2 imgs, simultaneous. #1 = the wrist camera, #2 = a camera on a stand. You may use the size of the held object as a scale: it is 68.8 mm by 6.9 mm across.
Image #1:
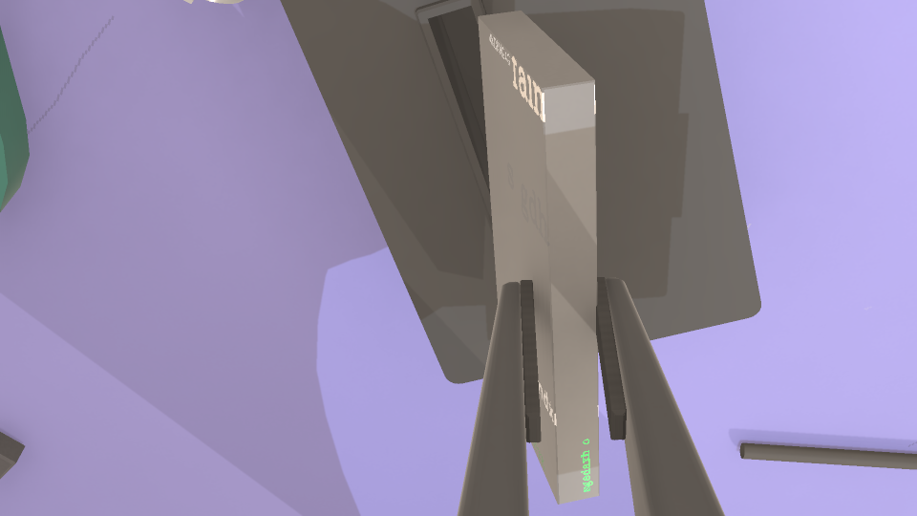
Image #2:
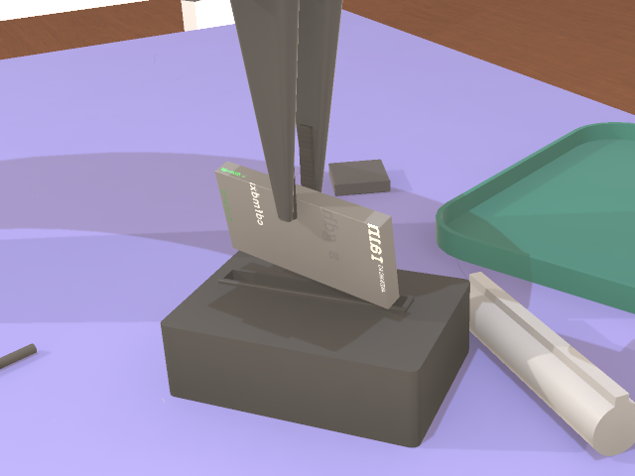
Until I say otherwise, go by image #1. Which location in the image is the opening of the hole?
[510, 192]

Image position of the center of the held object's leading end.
[510, 211]

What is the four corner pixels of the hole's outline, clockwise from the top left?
[427, 18], [471, 5], [578, 334], [542, 342]

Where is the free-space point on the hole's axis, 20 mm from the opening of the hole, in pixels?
[513, 256]

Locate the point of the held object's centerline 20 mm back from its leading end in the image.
[543, 266]

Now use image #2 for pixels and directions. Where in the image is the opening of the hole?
[313, 287]

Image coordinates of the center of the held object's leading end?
[312, 271]

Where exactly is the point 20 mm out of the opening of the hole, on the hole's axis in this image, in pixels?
[310, 236]

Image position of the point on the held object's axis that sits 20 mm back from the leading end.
[304, 228]

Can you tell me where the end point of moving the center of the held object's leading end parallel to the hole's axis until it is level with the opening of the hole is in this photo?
[313, 287]

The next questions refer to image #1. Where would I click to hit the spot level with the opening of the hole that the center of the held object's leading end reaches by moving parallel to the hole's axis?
[510, 193]

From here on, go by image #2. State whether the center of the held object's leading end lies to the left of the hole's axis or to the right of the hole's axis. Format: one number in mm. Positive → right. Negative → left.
0.0

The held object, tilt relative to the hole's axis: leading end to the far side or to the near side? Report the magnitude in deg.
14 deg to the far side

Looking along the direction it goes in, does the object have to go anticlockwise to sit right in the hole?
Yes

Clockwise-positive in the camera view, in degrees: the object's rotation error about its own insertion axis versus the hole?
14°

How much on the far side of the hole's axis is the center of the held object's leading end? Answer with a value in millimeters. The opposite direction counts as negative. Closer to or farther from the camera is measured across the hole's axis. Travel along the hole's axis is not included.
0.2
